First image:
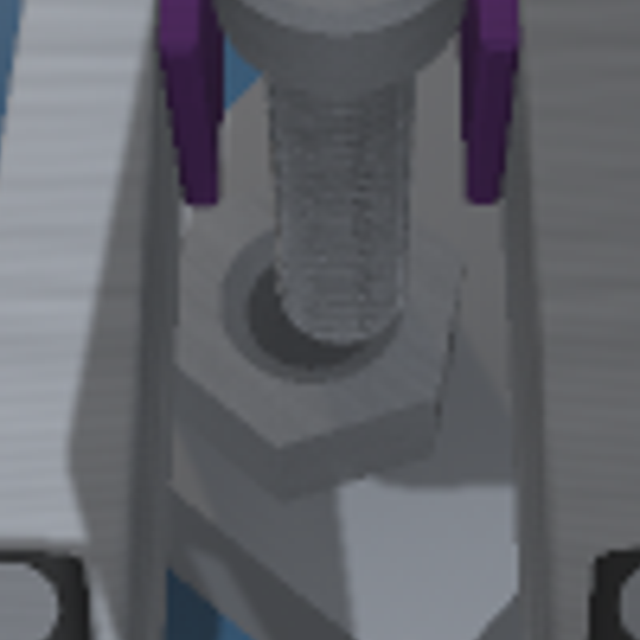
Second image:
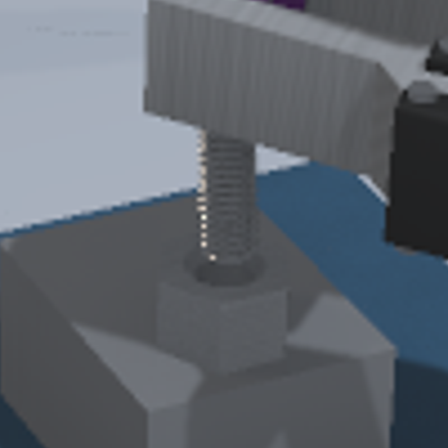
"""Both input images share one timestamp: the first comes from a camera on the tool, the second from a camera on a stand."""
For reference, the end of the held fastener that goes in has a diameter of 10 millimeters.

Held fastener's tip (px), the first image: (342, 290)
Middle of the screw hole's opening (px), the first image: (311, 300)
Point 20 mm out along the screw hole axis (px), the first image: (306, 187)
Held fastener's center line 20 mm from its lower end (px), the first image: (341, 164)
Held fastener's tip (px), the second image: (229, 249)
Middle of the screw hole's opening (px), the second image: (224, 264)
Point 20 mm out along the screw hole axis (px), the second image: (227, 160)
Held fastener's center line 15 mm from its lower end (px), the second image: (228, 170)
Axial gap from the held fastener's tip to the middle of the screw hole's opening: 2 mm
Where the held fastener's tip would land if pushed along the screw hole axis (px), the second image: (228, 257)
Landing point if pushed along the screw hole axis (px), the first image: (342, 298)
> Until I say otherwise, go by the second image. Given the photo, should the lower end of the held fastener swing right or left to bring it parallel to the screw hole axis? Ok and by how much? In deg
Left, 2°
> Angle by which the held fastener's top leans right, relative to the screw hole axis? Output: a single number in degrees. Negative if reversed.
-2
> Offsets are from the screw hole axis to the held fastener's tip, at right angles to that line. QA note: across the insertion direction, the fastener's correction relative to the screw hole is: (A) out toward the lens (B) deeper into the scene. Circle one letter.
A
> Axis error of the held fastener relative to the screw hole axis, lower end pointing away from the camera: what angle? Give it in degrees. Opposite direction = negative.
-1
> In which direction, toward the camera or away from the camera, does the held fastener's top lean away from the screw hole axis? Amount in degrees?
Away, 1°
